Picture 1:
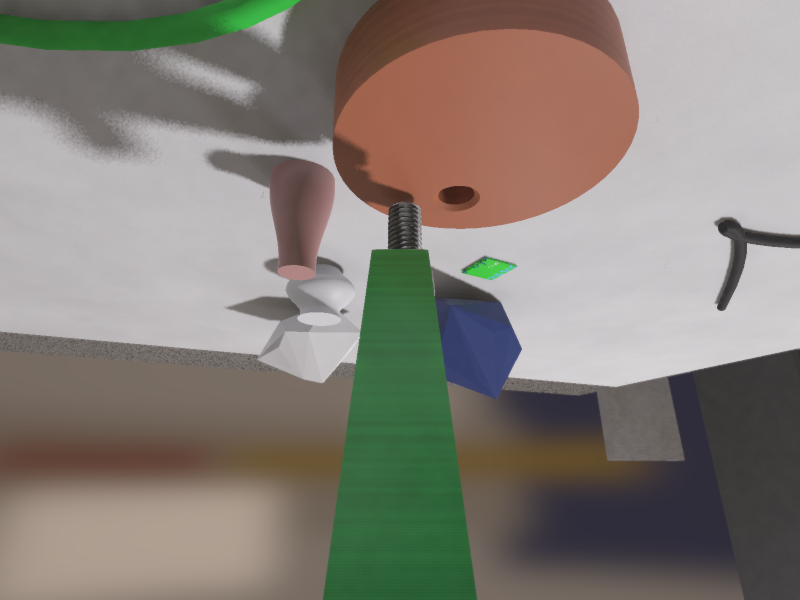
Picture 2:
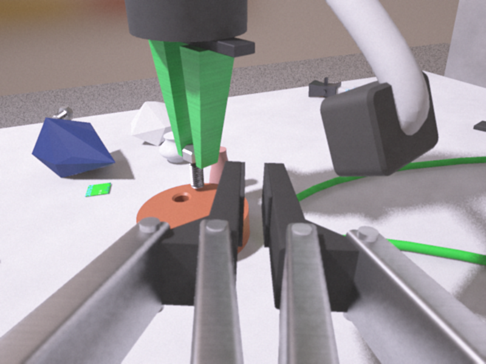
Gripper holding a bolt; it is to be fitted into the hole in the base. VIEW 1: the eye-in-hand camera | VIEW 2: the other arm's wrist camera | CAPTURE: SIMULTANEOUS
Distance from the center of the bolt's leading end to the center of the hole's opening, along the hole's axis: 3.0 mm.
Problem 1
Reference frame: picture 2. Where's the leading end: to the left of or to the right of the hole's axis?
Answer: Right
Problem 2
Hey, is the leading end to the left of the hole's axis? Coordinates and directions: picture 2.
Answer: No
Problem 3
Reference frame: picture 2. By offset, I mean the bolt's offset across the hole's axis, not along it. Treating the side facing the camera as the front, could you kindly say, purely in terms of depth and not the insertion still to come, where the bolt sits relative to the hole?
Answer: Behind it
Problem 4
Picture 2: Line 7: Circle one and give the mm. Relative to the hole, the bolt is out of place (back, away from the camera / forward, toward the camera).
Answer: Back, away from the camera, 8.8 mm
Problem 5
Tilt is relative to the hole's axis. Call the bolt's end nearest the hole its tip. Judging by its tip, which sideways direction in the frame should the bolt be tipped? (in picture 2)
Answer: Right
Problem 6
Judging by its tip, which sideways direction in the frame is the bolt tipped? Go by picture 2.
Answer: Left
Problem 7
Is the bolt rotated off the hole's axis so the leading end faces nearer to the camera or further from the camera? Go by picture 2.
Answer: Further
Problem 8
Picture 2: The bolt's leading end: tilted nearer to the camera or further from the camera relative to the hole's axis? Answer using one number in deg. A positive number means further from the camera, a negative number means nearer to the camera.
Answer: +4
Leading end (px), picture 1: (404, 210)
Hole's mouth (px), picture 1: (456, 199)
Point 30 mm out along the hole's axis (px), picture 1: (462, 293)
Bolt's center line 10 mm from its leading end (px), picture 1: (404, 239)
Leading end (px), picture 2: (197, 185)
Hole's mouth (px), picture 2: (181, 197)
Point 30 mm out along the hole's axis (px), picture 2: (175, 159)
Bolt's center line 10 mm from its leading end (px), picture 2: (196, 173)
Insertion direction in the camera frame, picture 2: [0.05, 0.88, 0.48]
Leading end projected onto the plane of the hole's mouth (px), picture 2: (198, 188)
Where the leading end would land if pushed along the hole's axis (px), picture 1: (404, 201)
